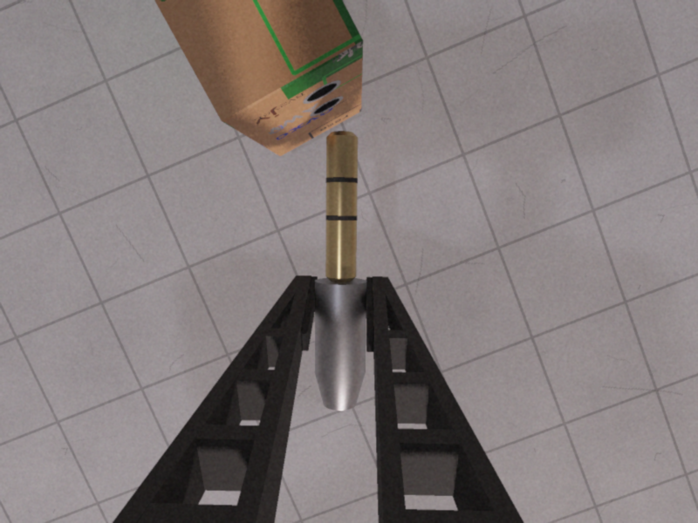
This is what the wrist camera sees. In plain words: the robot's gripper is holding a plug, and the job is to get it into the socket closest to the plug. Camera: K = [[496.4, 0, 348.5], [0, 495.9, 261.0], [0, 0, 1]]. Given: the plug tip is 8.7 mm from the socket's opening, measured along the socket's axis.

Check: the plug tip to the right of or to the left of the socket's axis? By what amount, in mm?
left, 0.2 mm
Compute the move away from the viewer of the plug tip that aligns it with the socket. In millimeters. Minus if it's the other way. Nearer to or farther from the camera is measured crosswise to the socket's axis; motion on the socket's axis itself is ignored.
-0.6
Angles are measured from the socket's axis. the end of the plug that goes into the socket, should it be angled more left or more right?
left
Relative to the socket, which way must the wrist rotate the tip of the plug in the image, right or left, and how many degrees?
Left, 28.9 degrees
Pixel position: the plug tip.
(342, 132)
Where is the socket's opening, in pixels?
(321, 92)
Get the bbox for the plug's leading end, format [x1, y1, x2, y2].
[331, 130, 353, 134]
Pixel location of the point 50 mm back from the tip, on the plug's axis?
(340, 374)
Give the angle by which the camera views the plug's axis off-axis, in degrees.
81.6°
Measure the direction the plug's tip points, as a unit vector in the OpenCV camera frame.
[0.01, -0.99, -0.11]
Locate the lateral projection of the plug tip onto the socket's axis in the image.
(342, 131)
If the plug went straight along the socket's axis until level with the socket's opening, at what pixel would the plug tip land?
(321, 93)
